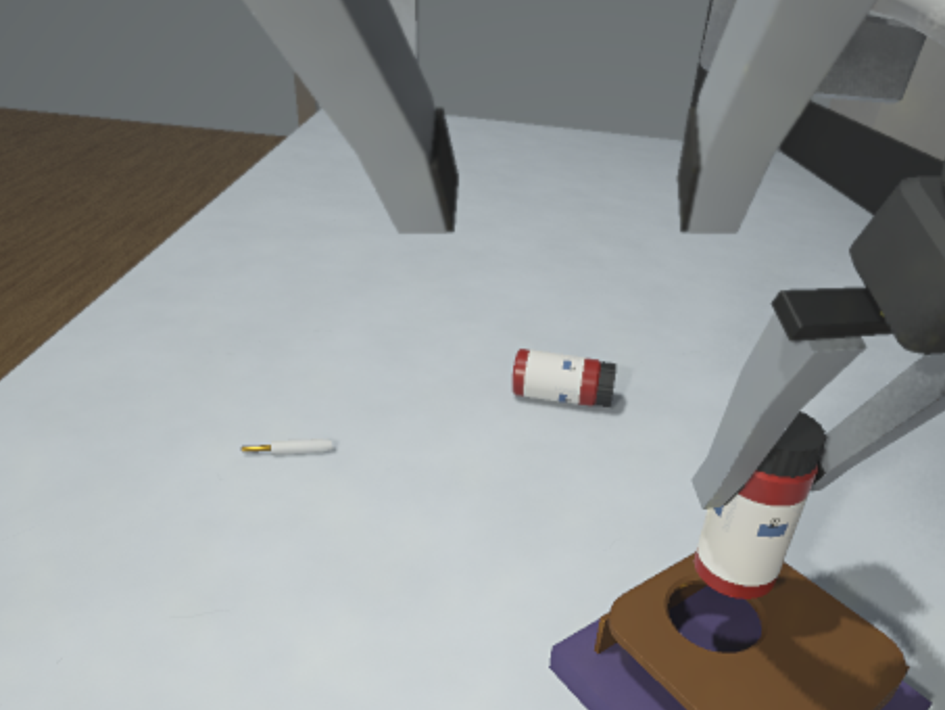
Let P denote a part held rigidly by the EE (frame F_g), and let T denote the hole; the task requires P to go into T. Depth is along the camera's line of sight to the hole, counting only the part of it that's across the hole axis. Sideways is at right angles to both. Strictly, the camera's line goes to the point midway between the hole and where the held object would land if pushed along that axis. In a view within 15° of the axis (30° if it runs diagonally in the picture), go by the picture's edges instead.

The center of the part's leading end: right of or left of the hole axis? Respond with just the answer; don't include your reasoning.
Right

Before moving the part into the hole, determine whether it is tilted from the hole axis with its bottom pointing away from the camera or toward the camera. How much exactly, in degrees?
0°

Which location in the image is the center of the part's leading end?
[733, 571]

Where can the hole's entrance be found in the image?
[716, 611]

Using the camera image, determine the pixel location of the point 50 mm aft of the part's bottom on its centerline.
[762, 481]

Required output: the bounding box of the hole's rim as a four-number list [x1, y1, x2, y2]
[668, 576, 763, 649]

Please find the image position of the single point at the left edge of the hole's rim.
[670, 594]

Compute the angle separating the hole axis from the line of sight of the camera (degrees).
46°

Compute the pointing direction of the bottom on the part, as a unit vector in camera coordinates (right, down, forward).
[-0.12, 0.82, 0.56]

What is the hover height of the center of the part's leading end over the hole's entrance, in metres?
0.025 m

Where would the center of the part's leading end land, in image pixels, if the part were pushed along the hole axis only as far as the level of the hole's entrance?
[720, 610]

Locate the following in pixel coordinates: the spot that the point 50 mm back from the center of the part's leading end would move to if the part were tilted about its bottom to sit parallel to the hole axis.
[763, 482]
